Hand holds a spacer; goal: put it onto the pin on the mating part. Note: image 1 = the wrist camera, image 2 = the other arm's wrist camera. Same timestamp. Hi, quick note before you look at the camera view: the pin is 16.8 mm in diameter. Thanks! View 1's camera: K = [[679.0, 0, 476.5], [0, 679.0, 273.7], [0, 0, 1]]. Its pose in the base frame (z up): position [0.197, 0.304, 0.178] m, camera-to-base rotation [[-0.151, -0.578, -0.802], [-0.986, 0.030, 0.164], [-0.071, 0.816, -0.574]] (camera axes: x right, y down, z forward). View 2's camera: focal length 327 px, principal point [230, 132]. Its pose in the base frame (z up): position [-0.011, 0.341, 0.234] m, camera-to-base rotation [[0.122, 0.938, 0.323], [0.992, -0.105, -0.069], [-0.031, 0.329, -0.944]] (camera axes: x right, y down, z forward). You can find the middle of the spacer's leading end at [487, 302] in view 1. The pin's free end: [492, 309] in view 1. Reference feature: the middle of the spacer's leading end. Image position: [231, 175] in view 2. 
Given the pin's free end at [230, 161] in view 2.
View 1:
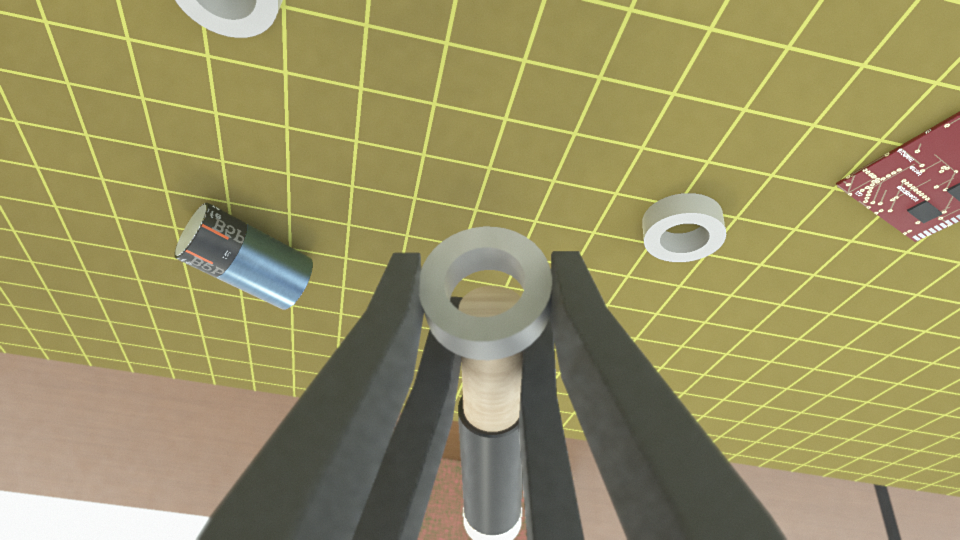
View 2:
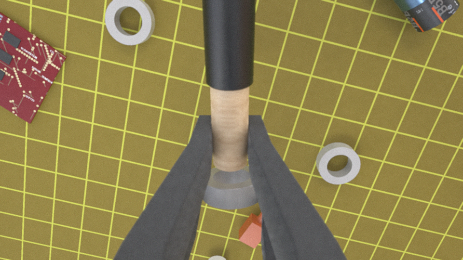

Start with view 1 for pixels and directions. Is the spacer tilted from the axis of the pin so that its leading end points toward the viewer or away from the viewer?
Away
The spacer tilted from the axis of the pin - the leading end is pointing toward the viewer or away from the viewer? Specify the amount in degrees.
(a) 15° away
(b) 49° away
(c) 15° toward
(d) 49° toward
a
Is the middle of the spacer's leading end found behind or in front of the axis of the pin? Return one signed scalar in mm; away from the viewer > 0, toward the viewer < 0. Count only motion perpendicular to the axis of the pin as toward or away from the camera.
-3.7
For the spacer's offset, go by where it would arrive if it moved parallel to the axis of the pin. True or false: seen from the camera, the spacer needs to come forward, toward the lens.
False
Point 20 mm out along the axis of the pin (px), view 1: [492, 249]
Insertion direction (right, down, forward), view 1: [0.02, 0.73, 0.69]
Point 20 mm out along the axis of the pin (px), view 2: [230, 192]
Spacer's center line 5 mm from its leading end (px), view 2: [232, 185]
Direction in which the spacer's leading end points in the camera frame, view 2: [-0.05, -0.96, -0.26]
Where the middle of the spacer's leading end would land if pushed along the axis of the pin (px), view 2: [231, 165]
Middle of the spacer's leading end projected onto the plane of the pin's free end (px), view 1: [487, 319]
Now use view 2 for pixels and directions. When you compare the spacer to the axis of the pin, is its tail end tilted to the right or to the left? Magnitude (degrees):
2° right
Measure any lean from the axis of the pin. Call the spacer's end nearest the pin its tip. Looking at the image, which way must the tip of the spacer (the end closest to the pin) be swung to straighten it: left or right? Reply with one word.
right
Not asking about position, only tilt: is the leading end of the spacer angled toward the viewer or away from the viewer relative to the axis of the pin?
Away
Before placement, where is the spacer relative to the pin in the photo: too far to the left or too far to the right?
It's too far to the right.
